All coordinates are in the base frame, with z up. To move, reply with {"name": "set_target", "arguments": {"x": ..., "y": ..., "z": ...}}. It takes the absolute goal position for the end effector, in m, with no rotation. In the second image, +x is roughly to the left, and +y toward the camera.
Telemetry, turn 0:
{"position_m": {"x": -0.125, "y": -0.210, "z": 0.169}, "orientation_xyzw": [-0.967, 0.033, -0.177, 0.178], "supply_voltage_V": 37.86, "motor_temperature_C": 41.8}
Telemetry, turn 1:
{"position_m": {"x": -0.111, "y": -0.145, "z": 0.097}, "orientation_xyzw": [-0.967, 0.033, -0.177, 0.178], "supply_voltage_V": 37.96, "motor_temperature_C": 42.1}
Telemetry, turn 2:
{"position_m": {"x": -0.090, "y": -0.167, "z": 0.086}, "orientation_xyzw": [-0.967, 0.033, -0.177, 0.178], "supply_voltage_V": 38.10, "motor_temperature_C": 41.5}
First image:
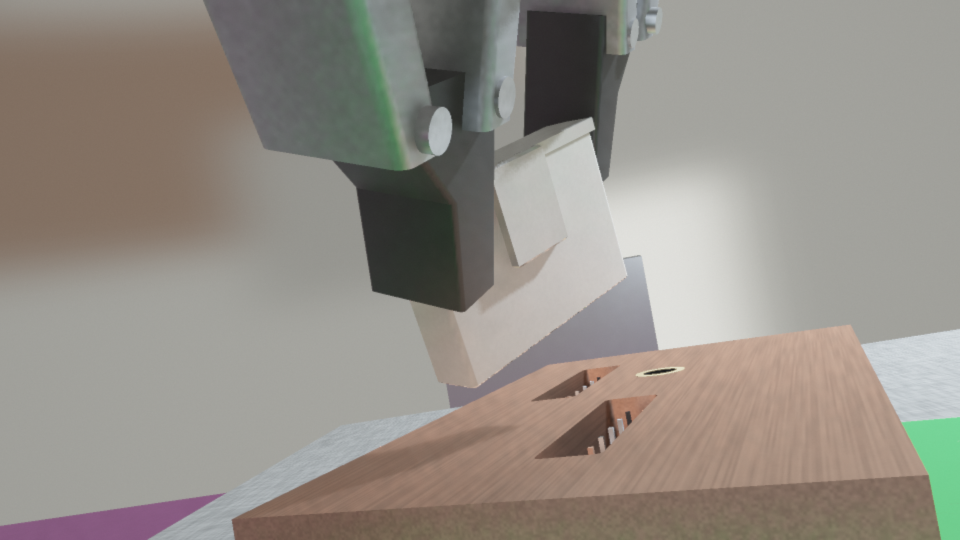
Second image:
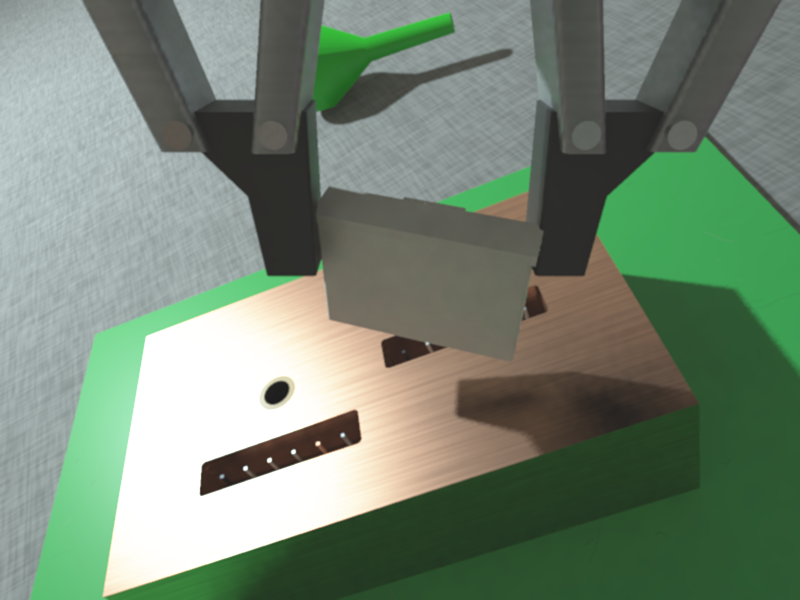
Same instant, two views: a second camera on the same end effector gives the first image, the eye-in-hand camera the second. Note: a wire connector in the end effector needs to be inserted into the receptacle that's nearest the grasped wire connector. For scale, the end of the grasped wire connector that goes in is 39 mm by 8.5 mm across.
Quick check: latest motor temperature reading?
41.5 C
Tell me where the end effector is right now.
{"x": -0.090, "y": -0.167, "z": 0.086}
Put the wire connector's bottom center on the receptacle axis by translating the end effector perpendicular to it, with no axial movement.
{"name": "set_target", "arguments": {"x": -0.096, "y": -0.177, "z": 0.086}}
